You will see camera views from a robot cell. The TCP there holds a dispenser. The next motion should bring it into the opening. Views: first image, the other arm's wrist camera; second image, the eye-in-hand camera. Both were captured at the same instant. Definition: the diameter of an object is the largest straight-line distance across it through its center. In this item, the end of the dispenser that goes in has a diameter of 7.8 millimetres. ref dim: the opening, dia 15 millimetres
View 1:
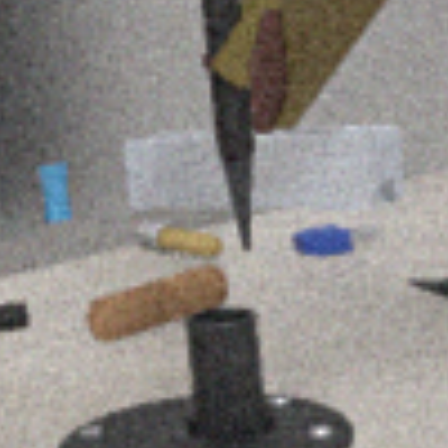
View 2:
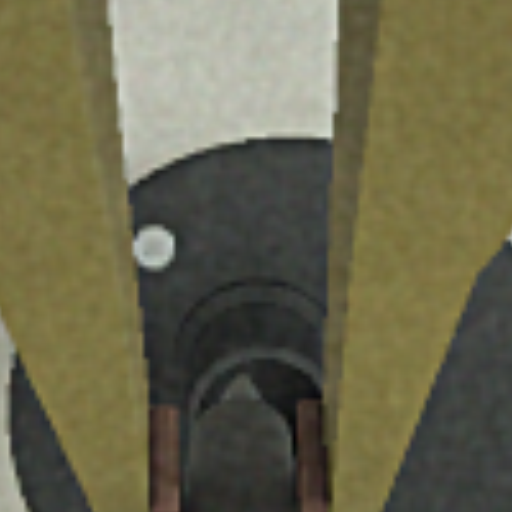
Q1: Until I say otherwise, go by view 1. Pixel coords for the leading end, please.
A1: (246,250)
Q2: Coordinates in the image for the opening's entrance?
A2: (220,315)
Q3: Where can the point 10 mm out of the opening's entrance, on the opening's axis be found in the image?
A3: (215,274)
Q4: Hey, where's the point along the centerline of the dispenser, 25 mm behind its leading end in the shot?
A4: (236,148)
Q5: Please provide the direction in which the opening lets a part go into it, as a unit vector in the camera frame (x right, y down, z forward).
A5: [0.11, 0.99, 0.06]
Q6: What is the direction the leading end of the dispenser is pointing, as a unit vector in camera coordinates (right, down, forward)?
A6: [0.11, 0.99, 0.05]
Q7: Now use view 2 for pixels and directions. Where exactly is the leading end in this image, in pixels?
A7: (241,381)
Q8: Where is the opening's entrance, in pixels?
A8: (263,423)
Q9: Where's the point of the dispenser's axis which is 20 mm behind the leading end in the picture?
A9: (241,435)
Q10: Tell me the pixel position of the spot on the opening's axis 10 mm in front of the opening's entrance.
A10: (265,448)
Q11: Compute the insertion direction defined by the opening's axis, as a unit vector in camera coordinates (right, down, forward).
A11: [-0.04, -0.32, 0.95]
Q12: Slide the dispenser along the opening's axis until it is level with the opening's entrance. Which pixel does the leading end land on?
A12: (239,348)
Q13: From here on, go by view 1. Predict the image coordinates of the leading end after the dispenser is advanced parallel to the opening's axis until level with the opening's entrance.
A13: (252,308)
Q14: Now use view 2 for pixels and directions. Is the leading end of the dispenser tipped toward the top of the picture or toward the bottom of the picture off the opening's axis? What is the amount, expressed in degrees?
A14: 0°
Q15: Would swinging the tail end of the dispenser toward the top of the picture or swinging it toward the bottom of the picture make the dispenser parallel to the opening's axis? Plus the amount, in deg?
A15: 0°
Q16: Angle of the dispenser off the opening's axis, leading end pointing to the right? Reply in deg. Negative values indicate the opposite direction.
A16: 1
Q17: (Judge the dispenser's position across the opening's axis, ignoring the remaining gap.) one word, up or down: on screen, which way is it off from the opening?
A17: up
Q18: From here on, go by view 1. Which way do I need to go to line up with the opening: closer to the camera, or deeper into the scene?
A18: Closer to the camera.
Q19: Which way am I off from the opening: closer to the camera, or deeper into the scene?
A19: Deeper into the scene.
